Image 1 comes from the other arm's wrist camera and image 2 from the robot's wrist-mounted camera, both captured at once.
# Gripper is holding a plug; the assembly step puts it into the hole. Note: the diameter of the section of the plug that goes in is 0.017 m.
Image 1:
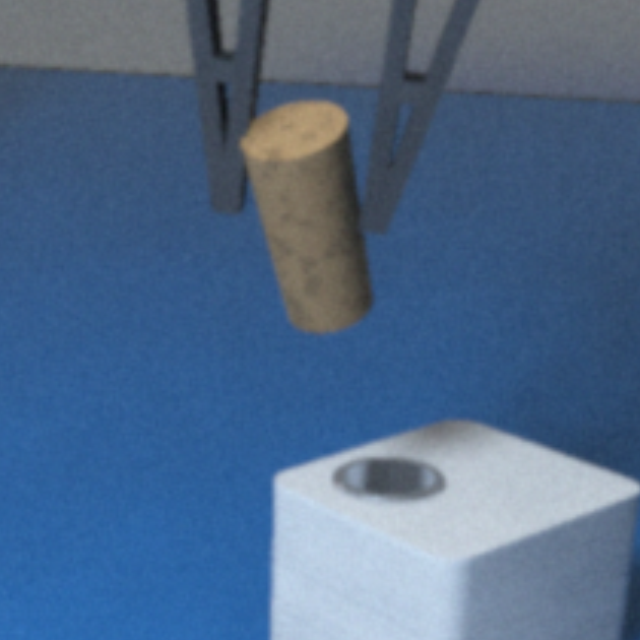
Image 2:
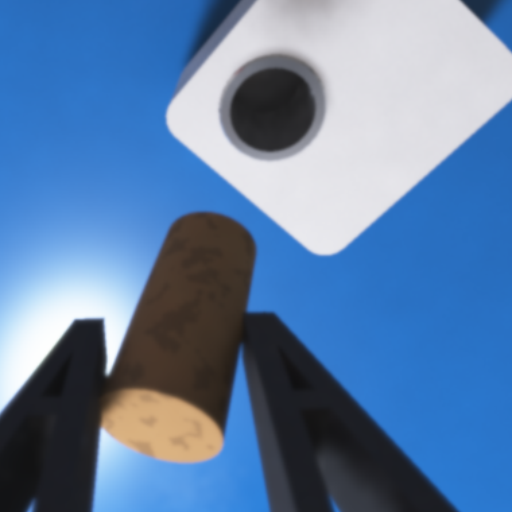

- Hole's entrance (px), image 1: (389,476)
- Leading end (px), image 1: (330,306)
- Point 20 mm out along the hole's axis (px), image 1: (394,379)
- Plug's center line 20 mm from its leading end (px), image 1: (310,211)
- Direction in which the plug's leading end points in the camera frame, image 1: [0.26, 0.68, 0.69]
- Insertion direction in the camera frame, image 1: [0.02, 0.88, 0.47]
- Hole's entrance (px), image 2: (272,111)
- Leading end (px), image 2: (211,245)
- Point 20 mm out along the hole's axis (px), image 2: (278,136)
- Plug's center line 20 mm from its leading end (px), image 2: (184,337)
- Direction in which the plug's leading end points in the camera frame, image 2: [0.28, -0.71, 0.64]
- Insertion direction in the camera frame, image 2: [0.13, -0.45, 0.88]
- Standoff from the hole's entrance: 38 mm
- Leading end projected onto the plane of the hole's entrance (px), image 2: (216,174)
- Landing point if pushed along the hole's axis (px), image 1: (322,500)
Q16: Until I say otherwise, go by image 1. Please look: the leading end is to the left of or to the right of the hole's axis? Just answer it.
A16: Left
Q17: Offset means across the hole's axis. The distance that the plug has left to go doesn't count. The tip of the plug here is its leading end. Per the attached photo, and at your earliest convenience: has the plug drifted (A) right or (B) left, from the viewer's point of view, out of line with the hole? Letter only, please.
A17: B
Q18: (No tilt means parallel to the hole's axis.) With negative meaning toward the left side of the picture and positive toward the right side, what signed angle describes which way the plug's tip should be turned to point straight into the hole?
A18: -11°
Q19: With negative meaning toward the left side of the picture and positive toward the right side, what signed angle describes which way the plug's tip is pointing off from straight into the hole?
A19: +11°
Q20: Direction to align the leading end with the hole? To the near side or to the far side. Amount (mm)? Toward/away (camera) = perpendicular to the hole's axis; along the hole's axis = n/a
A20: Far side, 13 mm
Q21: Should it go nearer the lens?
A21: No
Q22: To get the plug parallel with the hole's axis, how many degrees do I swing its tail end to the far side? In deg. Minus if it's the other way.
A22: +19
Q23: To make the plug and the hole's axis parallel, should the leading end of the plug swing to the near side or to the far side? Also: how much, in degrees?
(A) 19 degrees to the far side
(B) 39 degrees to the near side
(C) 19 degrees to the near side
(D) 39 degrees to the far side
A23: C
